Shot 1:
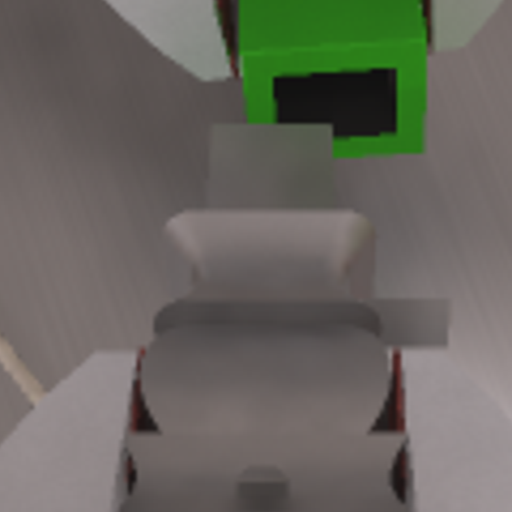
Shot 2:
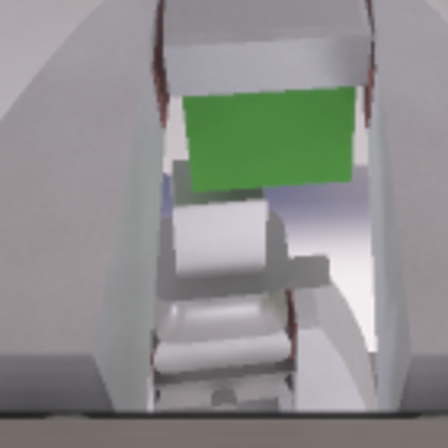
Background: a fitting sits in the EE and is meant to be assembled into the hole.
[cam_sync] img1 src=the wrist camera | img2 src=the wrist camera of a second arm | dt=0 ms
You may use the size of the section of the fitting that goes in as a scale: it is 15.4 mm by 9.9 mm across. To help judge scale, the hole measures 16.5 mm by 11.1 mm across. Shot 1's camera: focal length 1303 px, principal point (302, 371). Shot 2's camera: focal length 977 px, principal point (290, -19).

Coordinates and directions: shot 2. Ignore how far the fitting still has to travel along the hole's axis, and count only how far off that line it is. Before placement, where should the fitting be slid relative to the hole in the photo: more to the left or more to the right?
It should be slid more to the right.

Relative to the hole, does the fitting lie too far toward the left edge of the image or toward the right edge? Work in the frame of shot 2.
It lies too far toward the left edge.

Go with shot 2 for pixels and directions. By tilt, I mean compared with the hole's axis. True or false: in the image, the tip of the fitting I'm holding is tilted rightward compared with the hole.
True

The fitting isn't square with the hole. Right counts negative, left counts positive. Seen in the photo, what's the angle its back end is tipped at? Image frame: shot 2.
3°

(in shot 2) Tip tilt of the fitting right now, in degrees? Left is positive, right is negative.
-3°
